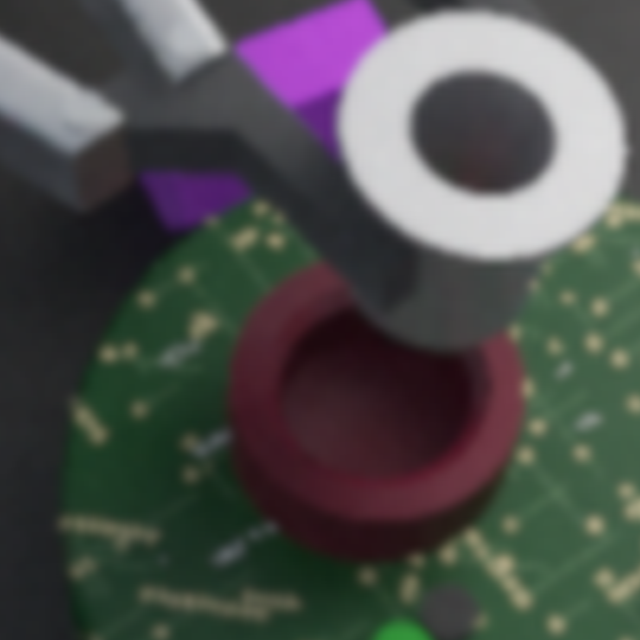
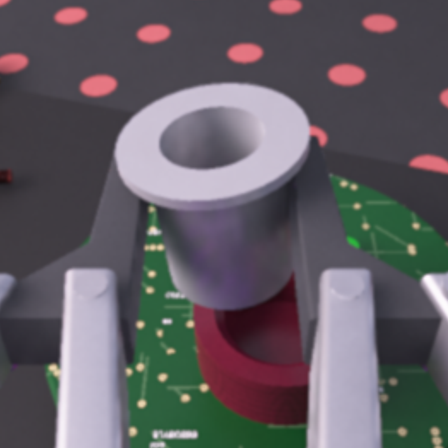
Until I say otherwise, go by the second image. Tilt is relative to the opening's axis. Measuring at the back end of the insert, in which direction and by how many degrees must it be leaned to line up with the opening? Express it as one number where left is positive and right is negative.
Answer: -5°
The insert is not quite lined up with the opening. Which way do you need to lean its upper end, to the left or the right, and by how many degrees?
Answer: To the right, 5°
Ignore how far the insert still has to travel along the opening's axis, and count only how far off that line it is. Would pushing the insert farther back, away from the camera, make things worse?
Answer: No
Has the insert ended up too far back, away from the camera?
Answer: No
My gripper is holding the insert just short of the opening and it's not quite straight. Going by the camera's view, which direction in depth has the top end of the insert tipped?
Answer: Away from the camera
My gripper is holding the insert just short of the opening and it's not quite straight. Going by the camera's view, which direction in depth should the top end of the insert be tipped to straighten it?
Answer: Toward the camera
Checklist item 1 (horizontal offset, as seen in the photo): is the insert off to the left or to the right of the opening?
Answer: Left
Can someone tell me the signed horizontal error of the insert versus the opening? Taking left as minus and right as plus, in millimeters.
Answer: -9.9 mm
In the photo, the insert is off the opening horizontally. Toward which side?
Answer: The left side
